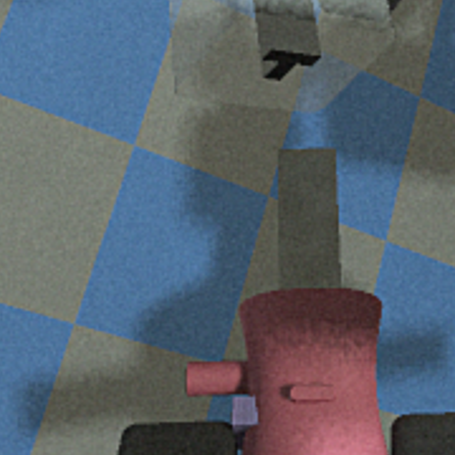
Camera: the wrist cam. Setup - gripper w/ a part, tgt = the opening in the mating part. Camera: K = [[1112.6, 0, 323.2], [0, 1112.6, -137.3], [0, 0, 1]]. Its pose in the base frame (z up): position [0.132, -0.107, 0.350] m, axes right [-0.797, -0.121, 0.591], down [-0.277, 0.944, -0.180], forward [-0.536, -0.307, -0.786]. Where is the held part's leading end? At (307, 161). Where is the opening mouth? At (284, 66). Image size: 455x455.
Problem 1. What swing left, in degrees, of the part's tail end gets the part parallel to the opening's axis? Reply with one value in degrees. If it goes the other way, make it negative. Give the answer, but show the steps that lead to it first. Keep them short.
Tip at (307, 161)
20 mm back along its center line: (312, 377)
If it were straight, that would be at (338, 378)
The difference has a component of 25.2 px left
At about 11.64 px/mm, that's 25.2 / 11.64 = 2.2 mm
Its tail end leans asin(2.2 / 20) = 6° that way, so its tip points right
So: -6
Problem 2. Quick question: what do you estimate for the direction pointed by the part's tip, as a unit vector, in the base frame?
[-0.12, -0.91, -0.40]
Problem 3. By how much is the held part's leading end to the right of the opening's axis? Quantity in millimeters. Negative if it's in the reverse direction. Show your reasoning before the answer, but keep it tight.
Tip at (307, 161), opening at (284, 66)
Gap along the axis ≈ 11.2 mm
Pushed straight in, it lands at (292, 59)
Its miss has a component of 9.6 px right
Scale that way ≈ 9.62 px/mm
Offset = 9.6 / 9.62 = 1.0 mm
So: 1.0
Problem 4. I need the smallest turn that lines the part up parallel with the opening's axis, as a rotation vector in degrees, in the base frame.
[2, -3, 6]
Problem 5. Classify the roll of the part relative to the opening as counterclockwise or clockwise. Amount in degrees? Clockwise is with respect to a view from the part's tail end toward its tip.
counterclockwise, 29 degrees
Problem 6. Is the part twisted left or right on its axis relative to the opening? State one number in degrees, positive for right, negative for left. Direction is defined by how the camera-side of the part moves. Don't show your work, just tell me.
-29
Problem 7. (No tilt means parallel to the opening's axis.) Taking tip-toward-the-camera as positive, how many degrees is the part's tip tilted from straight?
-3 degrees
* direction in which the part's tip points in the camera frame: [-0.03, -0.75, 0.66]
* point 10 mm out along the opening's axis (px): (296, 156)
